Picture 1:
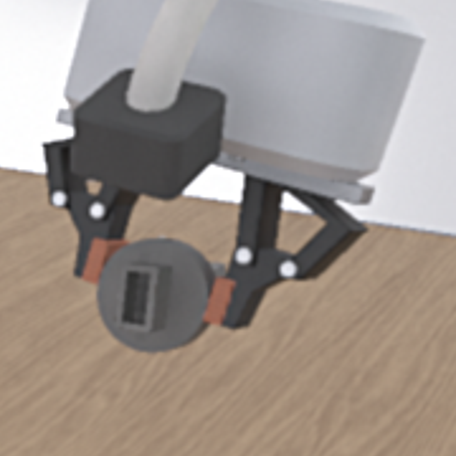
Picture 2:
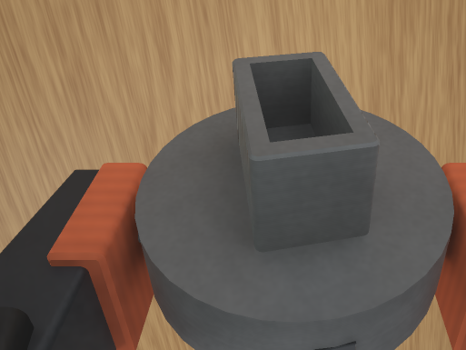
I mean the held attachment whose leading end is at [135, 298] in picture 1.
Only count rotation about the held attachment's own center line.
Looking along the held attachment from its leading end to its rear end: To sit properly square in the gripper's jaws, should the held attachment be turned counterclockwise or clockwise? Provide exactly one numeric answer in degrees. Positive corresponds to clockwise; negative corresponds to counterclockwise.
11

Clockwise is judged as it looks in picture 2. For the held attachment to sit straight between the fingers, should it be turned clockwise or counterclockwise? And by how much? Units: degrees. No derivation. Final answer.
11° clockwise

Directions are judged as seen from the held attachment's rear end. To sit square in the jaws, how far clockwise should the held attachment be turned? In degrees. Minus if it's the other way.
-11

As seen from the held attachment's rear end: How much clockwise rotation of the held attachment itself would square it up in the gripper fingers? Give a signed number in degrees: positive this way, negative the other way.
-11

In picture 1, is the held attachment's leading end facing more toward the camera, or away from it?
toward
